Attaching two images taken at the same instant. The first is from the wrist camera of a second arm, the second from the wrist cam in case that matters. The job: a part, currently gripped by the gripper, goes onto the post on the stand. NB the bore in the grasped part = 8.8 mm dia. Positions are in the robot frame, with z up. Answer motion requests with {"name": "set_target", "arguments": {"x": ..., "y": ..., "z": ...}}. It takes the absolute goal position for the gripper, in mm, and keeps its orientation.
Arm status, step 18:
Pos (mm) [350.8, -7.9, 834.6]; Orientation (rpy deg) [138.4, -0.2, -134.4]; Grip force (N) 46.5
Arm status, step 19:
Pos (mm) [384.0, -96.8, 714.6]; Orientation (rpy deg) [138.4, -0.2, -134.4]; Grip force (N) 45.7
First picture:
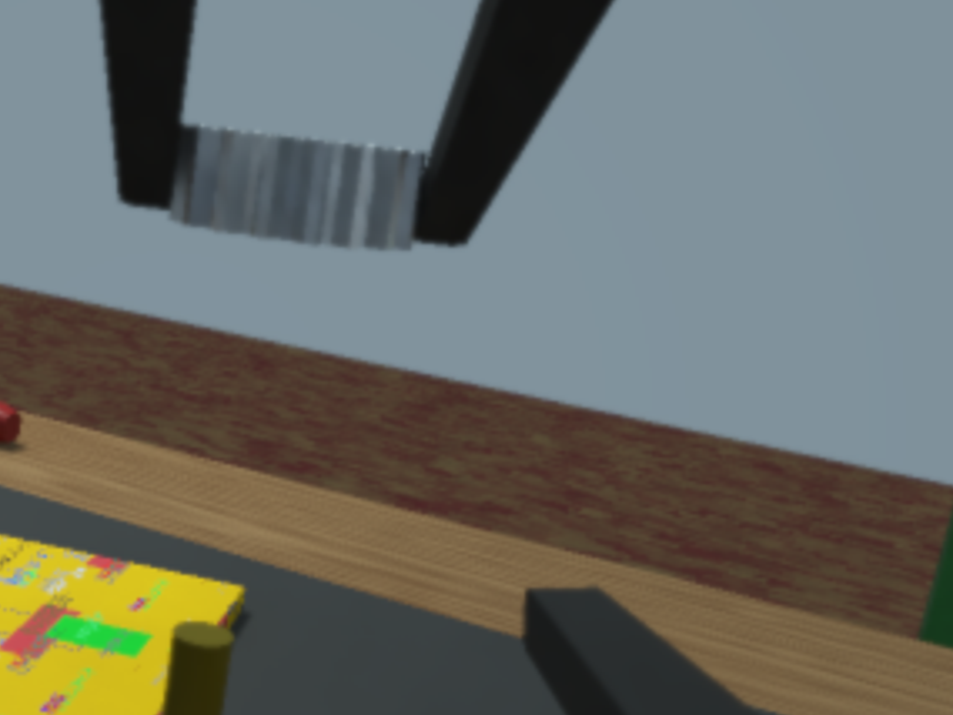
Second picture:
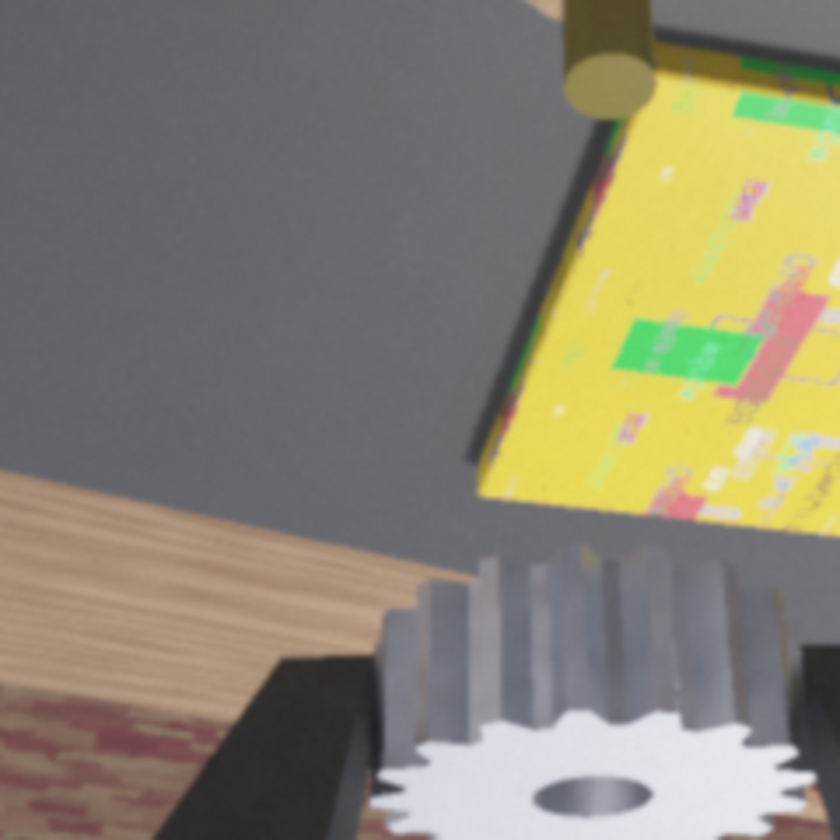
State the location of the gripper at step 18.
[350.8, -7.9, 834.6]

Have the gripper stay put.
{"name": "set_target", "arguments": {"x": 384.0, "y": -96.8, "z": 714.6}}
